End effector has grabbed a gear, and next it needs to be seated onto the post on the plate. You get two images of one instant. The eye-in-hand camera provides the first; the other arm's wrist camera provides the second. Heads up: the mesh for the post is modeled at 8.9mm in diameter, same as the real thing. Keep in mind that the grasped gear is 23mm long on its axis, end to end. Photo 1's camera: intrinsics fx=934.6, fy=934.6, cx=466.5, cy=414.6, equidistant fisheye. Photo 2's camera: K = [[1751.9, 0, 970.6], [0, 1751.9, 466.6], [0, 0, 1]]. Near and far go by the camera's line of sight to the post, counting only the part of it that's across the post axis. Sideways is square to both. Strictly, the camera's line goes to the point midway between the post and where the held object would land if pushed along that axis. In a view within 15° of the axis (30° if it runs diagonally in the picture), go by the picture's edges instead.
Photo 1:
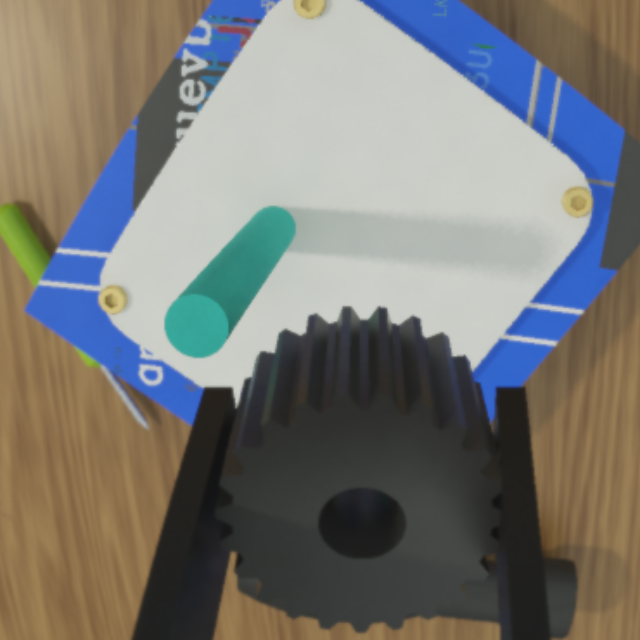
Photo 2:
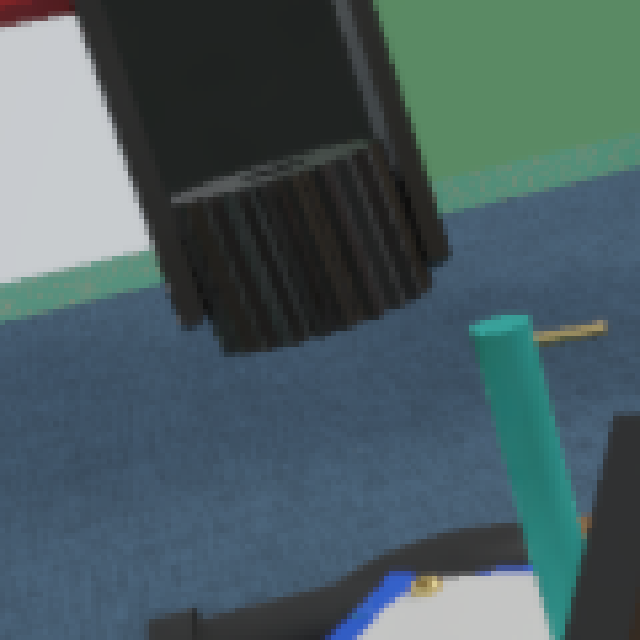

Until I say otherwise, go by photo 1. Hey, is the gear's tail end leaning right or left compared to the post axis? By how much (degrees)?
right, 6.4°

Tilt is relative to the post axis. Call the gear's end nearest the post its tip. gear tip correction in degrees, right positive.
6.4

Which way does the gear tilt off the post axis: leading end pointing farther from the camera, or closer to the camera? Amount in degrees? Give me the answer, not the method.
closer, 3.2°

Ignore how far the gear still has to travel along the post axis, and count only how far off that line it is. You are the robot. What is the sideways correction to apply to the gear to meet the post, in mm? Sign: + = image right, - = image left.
-24.7 mm

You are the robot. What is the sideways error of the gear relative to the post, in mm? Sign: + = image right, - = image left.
+24.7 mm
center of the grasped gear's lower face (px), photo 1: (361, 420)
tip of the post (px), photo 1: (196, 326)
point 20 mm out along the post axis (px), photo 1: (153, 383)
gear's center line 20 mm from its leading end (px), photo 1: (362, 510)
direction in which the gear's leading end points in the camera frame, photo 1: [-0.10, -0.49, 0.87]
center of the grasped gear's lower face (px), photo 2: (330, 316)
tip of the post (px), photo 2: (499, 324)
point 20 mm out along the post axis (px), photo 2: (466, 195)
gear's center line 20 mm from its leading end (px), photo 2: (279, 188)
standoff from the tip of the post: 4.7 mm
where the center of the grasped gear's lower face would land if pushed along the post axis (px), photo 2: (338, 346)
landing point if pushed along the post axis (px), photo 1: (364, 405)
